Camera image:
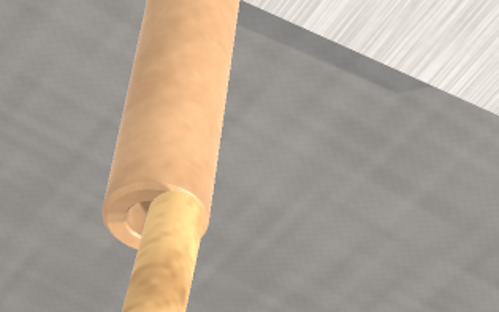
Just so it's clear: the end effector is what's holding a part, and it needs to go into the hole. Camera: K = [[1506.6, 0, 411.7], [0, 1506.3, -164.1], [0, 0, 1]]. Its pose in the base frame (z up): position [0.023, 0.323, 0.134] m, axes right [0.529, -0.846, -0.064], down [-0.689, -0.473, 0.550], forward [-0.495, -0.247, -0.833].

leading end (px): (176, 214)
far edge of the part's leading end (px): (172, 237)
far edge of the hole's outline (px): (151, 240)
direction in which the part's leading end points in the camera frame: [0.00, -0.39, 0.92]
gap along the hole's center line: 1.9 mm
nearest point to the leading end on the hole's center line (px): (151, 242)
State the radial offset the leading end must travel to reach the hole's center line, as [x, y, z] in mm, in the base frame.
[-3.7, 0.2, 0.0]
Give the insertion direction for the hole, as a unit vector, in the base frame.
[0.00, 0.07, -1.00]
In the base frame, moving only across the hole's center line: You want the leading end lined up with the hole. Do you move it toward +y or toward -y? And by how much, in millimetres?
0.2 mm +y
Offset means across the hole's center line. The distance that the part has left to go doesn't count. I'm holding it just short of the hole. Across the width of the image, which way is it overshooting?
To the right.
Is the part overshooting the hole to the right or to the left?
right
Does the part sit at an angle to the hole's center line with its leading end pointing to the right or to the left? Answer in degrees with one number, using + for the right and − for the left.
2.7
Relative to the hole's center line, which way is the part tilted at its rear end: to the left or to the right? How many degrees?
2.7° left
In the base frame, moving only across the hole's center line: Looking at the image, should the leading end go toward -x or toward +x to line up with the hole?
-x
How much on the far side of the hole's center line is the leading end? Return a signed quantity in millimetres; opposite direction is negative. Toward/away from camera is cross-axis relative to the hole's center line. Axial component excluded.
-3.4
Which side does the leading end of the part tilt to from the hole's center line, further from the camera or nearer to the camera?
further
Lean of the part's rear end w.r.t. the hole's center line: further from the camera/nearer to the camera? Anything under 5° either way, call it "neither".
nearer
